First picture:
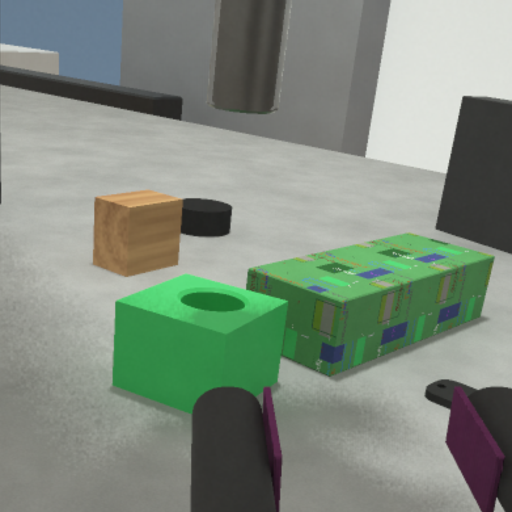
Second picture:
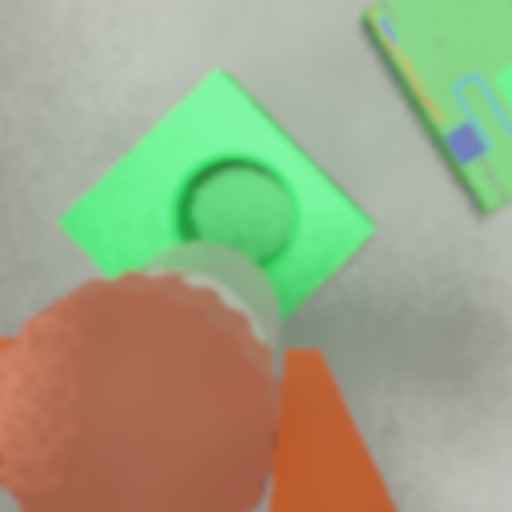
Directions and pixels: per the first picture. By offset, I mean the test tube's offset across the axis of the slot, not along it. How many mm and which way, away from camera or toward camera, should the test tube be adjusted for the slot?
10 mm away from the camera.
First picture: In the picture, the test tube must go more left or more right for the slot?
More left
